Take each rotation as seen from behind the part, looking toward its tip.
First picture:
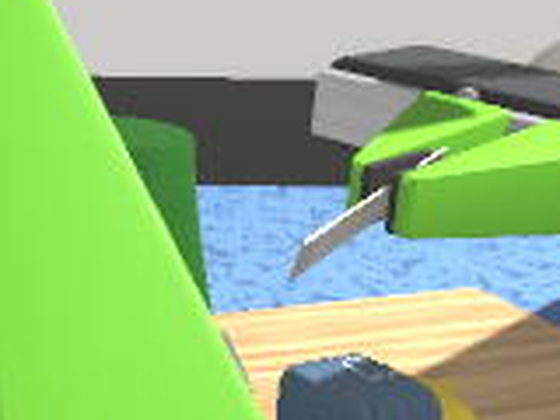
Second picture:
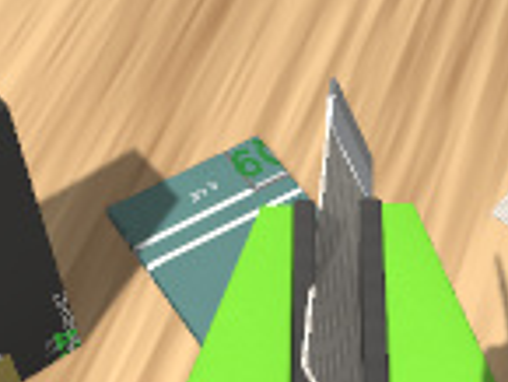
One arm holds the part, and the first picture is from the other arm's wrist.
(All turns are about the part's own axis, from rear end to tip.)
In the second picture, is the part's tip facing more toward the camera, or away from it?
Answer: away

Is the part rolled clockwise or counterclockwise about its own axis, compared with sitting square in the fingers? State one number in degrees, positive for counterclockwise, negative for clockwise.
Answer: 22.1

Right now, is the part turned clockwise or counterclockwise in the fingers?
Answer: counterclockwise
